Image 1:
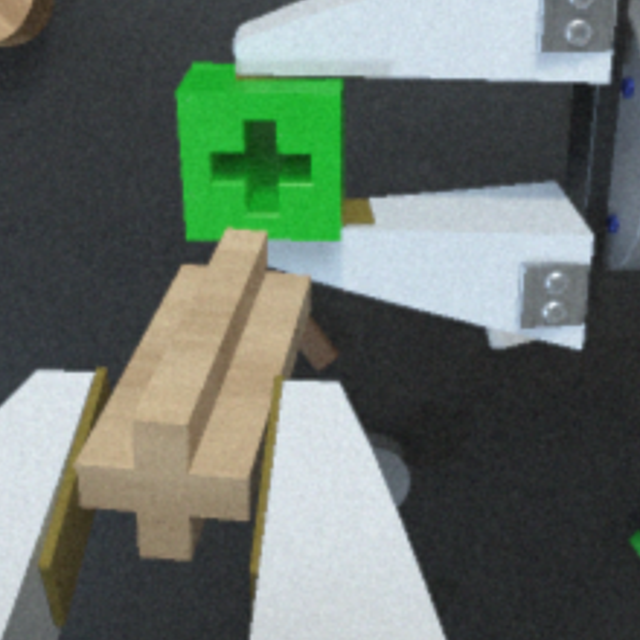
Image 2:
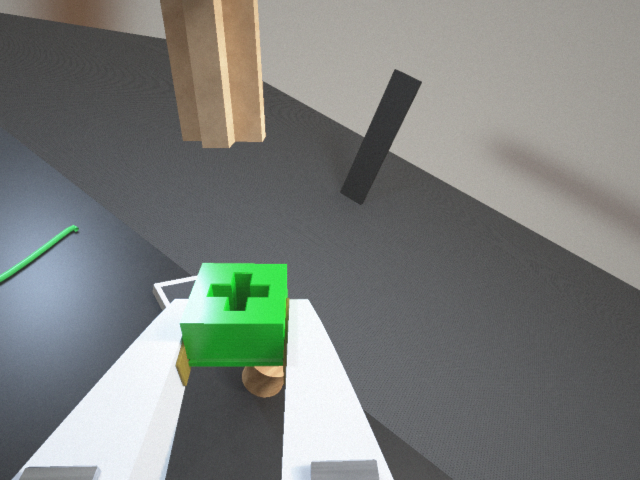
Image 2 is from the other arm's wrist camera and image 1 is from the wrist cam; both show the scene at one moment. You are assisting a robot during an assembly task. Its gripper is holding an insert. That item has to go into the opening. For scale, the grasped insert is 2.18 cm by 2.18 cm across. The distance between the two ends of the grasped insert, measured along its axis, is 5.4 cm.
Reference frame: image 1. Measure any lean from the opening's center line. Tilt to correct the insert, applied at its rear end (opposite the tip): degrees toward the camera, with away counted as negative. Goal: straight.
3°
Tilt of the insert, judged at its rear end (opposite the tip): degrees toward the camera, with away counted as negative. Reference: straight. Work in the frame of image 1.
-3°
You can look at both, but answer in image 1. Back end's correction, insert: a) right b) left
a
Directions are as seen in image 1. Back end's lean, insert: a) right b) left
b
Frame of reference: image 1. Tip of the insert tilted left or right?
Right
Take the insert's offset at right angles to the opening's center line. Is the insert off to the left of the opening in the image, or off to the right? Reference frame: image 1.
It's off to the right.
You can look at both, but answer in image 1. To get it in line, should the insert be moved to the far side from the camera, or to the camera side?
To the far side from the camera, 2.2 mm.
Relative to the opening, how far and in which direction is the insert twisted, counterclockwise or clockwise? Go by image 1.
It's twisted 3° clockwise.
